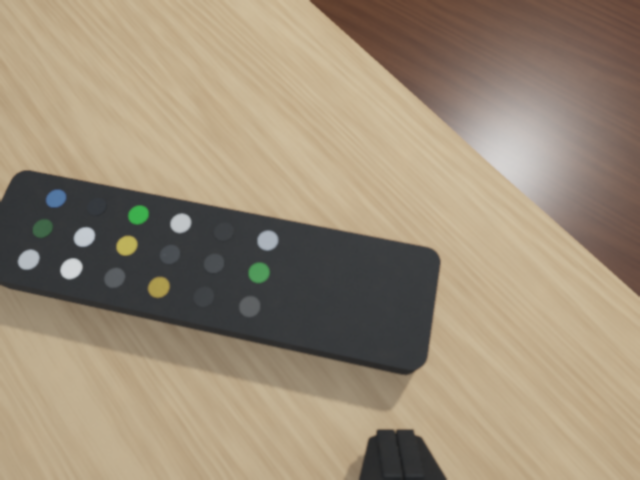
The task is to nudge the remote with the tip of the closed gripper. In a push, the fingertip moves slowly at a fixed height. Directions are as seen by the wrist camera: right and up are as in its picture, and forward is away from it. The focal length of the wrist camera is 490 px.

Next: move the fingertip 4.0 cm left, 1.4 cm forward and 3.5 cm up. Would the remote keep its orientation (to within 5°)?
No.

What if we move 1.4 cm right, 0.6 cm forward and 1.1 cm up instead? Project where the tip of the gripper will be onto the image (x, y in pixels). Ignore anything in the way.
(433, 401)

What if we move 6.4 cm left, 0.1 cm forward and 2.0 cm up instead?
(193, 377)
